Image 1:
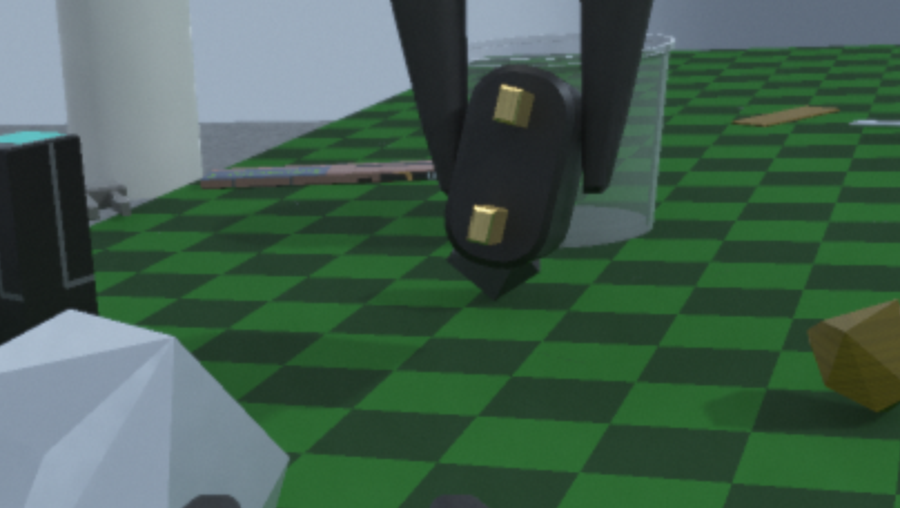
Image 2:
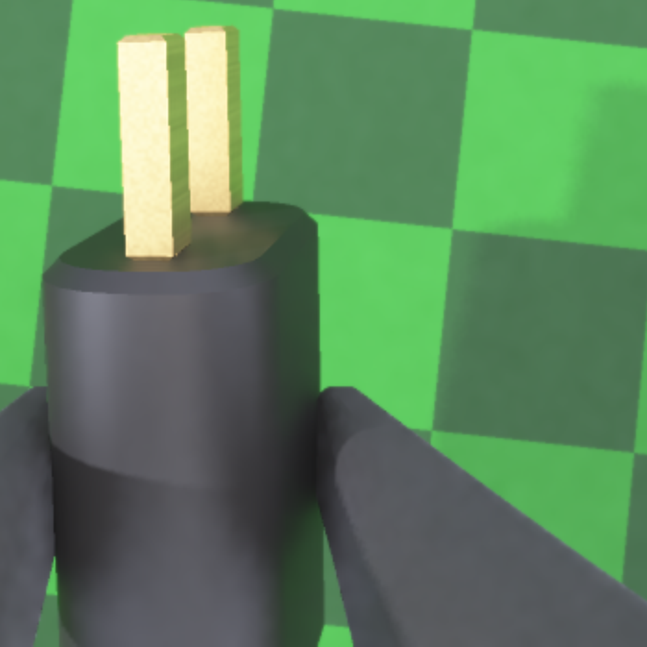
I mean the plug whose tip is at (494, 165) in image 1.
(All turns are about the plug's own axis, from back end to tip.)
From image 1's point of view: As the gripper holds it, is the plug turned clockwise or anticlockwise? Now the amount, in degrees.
14 degrees clockwise
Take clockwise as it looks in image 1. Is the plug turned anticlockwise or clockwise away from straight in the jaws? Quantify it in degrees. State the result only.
14 degrees clockwise
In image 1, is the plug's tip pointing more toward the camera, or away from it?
Toward
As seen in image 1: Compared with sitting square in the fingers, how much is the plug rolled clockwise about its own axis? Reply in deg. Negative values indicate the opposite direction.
14
